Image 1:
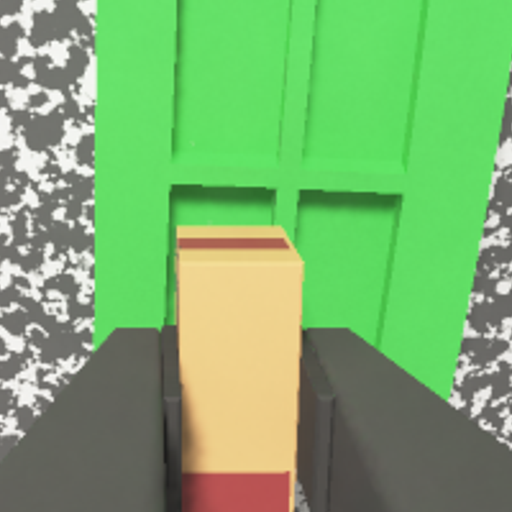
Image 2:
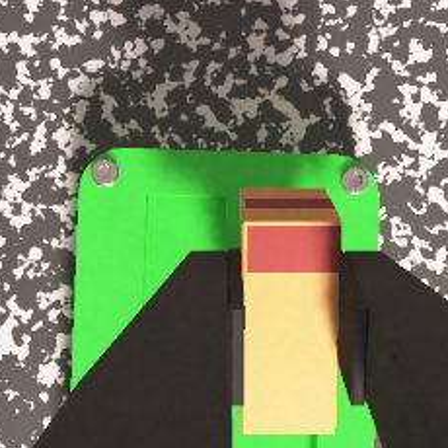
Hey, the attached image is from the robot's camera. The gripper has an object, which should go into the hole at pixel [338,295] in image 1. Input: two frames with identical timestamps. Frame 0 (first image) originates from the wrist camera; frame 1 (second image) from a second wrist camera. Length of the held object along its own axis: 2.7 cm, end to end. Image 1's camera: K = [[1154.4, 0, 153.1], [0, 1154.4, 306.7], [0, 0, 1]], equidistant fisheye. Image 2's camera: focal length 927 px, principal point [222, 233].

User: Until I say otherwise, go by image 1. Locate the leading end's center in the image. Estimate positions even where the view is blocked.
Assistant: [226, 345]
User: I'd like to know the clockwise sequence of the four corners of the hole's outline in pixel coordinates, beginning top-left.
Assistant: [298, 188], [403, 193], [373, 391], [278, 388]
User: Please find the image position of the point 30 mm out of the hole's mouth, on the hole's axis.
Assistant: [362, 401]
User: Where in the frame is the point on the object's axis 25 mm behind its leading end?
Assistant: [238, 396]
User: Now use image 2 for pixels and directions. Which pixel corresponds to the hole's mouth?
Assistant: [183, 286]
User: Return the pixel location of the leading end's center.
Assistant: [280, 283]
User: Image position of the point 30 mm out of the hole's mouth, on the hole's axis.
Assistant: [180, 287]
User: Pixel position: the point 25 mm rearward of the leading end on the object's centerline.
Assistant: [289, 326]
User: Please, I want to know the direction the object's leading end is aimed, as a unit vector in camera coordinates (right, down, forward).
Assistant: [0.00, -0.25, 0.97]
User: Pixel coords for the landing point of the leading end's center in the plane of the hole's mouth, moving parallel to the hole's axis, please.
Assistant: [275, 282]
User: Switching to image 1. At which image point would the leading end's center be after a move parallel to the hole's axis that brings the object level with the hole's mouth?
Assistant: [223, 298]
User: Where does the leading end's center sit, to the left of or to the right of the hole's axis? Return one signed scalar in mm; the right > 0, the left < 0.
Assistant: -19.1
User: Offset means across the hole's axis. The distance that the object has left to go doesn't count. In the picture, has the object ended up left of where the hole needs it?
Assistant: Yes
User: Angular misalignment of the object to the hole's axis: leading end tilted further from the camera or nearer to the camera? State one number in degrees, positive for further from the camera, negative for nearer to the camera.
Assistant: +17
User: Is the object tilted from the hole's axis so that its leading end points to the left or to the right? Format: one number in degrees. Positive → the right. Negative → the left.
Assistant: -4
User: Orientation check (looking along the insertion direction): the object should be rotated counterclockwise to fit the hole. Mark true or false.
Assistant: False
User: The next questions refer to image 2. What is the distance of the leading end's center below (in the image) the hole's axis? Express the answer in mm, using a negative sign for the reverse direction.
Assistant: -0.8
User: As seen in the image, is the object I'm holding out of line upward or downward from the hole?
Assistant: upward
